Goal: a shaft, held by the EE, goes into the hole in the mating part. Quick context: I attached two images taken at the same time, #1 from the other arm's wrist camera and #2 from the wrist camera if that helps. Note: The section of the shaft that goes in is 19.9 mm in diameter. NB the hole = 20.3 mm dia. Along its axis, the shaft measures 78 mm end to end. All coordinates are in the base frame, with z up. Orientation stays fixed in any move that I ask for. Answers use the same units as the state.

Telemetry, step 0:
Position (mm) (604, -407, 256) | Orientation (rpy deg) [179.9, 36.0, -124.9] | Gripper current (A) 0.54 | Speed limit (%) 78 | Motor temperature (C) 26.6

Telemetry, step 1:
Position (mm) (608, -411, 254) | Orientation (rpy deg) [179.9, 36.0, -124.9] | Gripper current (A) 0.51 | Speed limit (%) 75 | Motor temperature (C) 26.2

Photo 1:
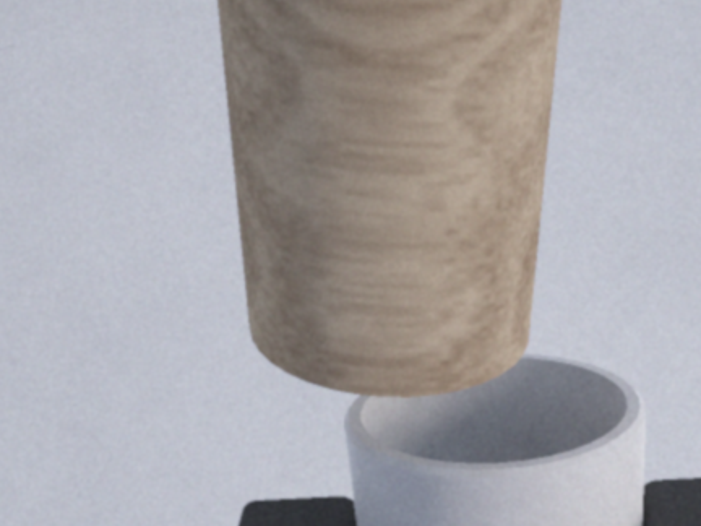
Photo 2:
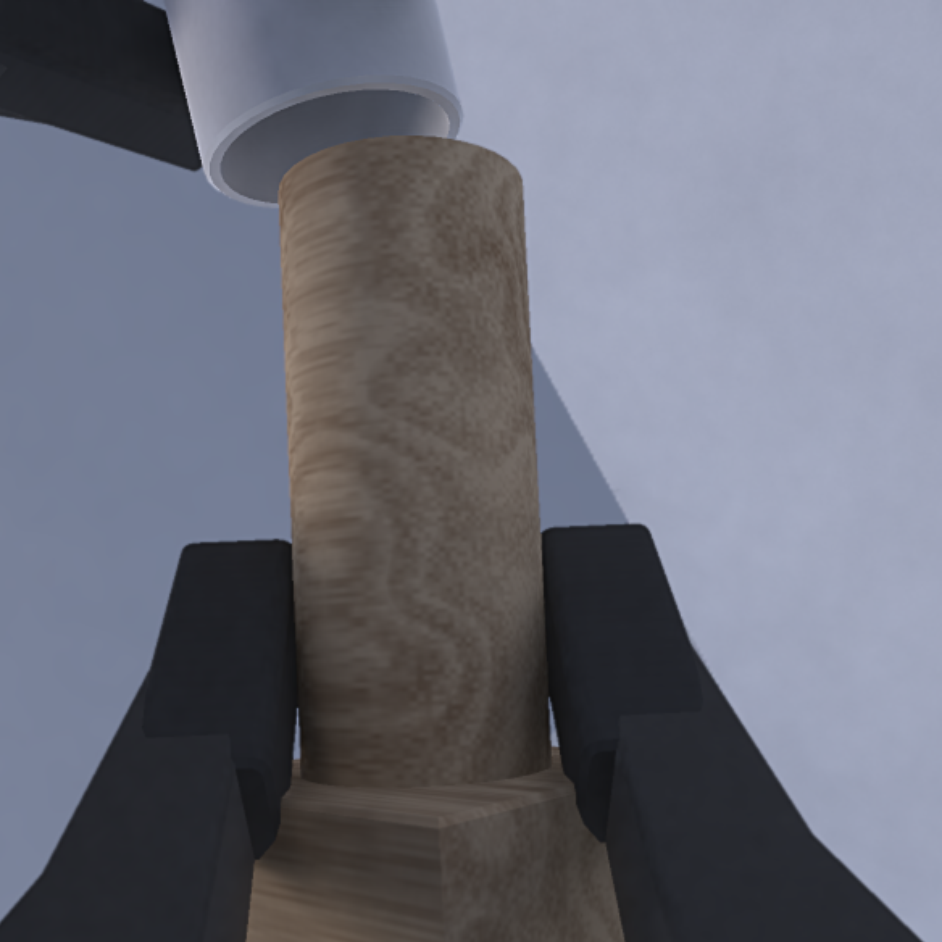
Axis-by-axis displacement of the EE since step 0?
(4, -4, -2)
